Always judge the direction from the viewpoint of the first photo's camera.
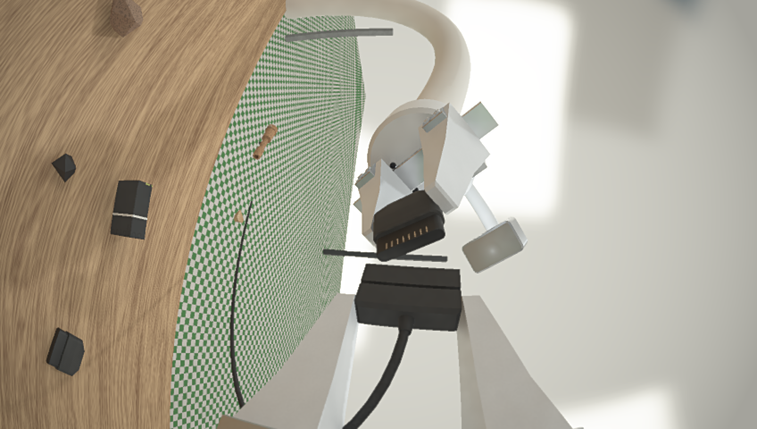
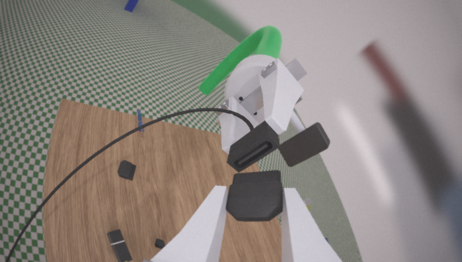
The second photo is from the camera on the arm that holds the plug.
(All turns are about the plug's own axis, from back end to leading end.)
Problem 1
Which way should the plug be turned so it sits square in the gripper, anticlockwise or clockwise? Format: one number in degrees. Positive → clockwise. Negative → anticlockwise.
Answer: -14.8

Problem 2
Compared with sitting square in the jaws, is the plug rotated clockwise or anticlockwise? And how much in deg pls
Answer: Clockwise, 14.8°
